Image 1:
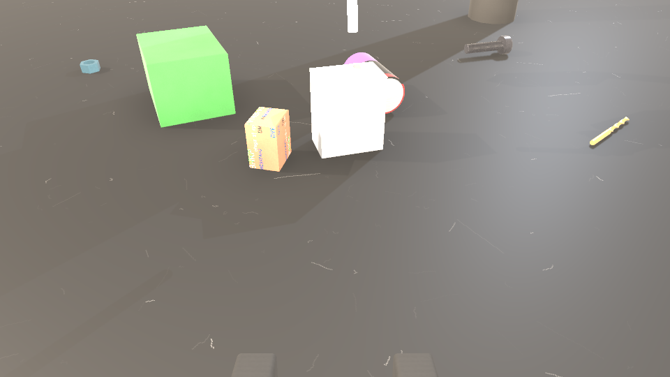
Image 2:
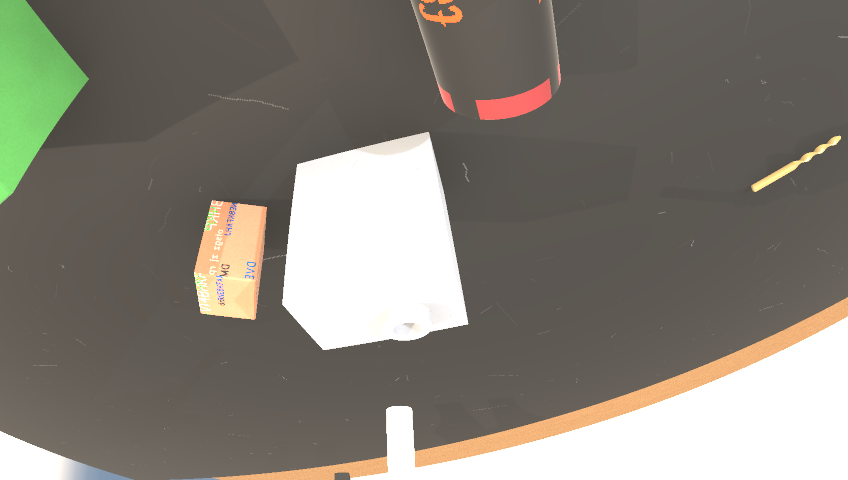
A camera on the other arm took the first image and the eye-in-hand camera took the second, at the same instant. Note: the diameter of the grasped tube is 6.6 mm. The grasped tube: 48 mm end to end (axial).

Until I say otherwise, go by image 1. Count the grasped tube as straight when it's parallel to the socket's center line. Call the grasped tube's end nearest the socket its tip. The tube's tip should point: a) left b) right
a
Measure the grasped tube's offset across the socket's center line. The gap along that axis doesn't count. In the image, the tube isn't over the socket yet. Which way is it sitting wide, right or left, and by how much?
Left, 4 mm
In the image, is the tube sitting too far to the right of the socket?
No
